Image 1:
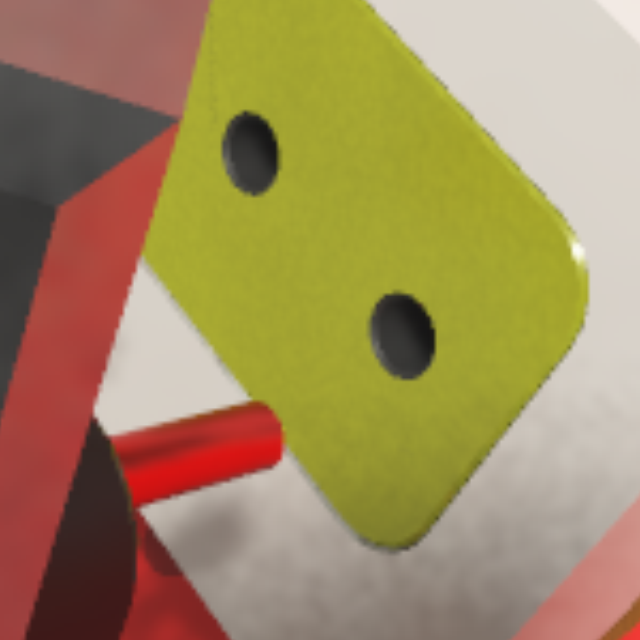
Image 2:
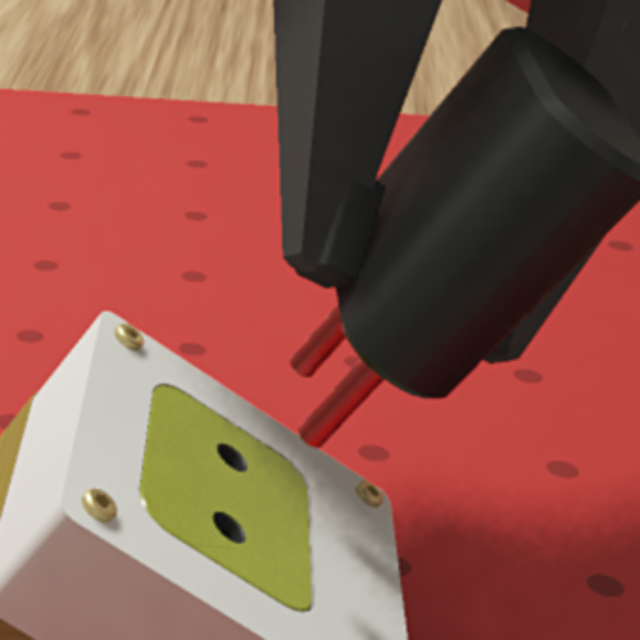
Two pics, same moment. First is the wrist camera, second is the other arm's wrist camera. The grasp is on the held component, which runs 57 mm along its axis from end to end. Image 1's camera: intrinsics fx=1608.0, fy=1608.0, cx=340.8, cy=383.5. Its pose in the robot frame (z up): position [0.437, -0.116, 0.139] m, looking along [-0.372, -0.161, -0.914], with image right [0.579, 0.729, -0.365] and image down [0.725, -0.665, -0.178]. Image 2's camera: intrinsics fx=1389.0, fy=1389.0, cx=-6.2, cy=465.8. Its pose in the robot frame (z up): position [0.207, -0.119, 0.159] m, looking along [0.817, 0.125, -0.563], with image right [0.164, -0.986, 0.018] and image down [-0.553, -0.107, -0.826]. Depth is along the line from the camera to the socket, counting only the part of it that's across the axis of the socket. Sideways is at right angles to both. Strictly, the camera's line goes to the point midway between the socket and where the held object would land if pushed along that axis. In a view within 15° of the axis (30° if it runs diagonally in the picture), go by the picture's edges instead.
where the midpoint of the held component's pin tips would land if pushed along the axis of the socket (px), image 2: (233, 476)
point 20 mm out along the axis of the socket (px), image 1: (104, 282)
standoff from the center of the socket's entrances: 16.9 mm
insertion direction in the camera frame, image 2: [-0.52, 0.65, 0.55]
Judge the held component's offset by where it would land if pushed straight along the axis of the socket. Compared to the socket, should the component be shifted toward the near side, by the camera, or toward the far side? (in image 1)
Toward the far side, 2.4 mm.
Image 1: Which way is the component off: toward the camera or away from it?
Toward the camera, 2.4 mm.
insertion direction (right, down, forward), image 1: [0.69, -0.19, 0.70]
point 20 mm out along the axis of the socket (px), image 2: (314, 403)
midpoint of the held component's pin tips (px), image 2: (303, 403)
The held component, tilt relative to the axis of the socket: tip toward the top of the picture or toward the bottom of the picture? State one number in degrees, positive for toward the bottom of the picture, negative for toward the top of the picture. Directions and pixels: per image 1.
1.1
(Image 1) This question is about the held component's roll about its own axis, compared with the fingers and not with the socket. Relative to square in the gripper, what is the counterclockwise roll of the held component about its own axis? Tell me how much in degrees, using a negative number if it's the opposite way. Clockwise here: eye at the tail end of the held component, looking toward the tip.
-9.9
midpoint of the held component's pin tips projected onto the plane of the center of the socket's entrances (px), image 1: (357, 291)
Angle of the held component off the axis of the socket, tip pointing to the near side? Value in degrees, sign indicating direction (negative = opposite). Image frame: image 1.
-1.2
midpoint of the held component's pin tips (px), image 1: (177, 331)
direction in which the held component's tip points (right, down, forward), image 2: [-0.50, 0.67, 0.55]
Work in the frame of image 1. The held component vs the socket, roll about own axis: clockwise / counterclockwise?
counterclockwise
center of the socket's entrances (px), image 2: (230, 491)
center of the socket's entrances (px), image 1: (323, 242)
